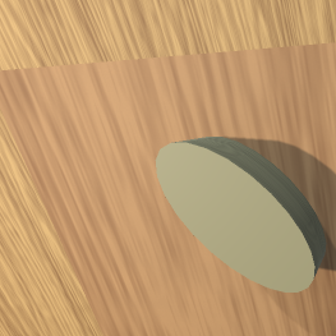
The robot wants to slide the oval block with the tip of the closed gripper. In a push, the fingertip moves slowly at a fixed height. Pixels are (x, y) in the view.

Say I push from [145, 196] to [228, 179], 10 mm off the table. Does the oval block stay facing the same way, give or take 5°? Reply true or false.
false
